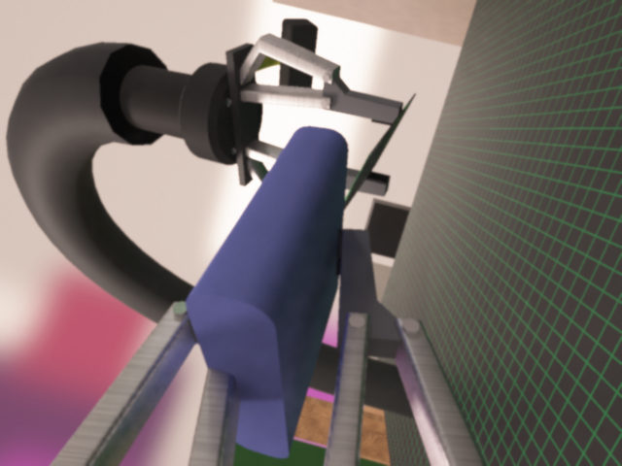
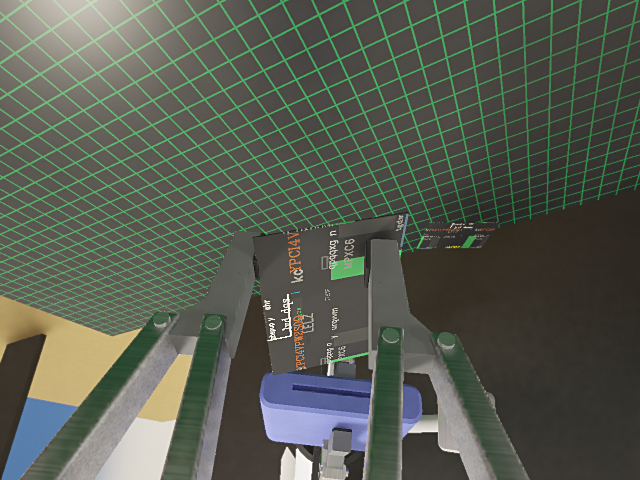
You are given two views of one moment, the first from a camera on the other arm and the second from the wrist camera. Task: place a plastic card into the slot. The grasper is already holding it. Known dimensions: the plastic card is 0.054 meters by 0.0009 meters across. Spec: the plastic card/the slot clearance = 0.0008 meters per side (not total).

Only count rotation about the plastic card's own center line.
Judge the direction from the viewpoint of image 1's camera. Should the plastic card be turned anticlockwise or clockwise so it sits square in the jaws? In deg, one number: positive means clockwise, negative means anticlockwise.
-19
